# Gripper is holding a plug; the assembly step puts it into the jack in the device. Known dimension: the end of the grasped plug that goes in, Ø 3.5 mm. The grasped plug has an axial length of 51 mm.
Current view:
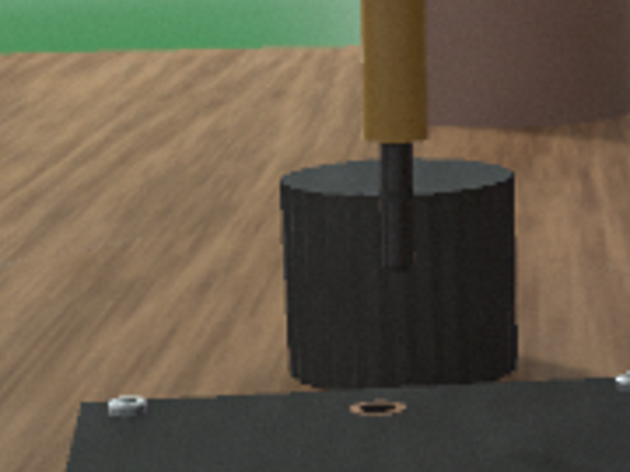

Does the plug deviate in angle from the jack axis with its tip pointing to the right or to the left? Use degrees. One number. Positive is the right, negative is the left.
-1.1

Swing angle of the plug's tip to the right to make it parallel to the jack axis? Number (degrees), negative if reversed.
1.1

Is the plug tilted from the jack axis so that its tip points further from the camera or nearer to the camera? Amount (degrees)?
Nearer, 0.5°

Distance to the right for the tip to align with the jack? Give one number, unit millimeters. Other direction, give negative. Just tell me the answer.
-2.8
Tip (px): (397, 269)
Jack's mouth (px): (377, 408)
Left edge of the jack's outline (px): (359, 408)
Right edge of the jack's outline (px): (396, 407)
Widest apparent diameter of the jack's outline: 37 px
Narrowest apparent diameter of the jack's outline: 9 px
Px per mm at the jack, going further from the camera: 2.2
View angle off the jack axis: 75.6°
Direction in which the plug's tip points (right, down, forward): [0.00, 0.95, 0.30]
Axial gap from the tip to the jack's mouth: 16.4 mm
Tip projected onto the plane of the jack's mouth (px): (403, 416)
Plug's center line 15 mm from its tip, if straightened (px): (392, 129)
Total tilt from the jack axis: 1.2°
